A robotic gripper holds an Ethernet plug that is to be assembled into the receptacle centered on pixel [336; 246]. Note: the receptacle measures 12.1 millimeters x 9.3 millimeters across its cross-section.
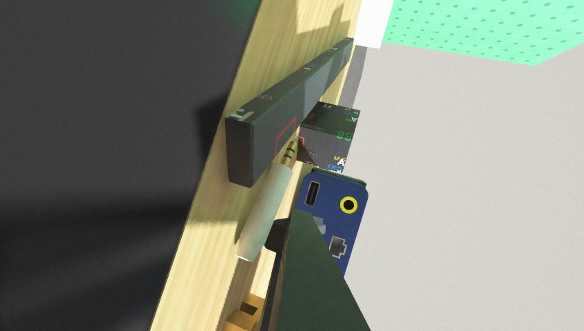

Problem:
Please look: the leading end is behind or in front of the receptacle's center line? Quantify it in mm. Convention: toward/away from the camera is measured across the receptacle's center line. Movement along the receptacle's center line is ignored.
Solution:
in front, 17.1 mm

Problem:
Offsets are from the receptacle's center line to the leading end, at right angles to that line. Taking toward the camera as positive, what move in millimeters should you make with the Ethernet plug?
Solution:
-17.1 mm

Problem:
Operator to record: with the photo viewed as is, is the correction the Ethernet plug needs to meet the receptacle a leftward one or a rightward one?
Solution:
Rightward

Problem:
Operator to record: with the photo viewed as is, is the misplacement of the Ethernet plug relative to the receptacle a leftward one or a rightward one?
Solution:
Leftward

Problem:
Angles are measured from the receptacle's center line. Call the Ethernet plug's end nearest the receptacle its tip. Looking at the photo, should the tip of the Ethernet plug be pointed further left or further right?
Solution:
It should be pointed further left.

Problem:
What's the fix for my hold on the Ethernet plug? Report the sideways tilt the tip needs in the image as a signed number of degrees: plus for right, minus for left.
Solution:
-26°

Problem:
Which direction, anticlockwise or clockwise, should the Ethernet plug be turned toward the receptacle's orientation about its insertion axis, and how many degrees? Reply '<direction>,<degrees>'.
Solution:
clockwise,11

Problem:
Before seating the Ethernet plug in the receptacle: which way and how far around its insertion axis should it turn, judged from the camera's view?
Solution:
clockwise 11°
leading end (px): x=317, y=227
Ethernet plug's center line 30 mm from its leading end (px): x=285, y=234
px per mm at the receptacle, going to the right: 1.5
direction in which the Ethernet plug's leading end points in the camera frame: [0.62, 0.06, 0.78]
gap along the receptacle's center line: 24.6 mm
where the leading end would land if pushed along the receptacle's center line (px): x=321, y=217
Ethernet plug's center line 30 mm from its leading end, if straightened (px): x=310, y=243
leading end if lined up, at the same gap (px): x=334, y=261
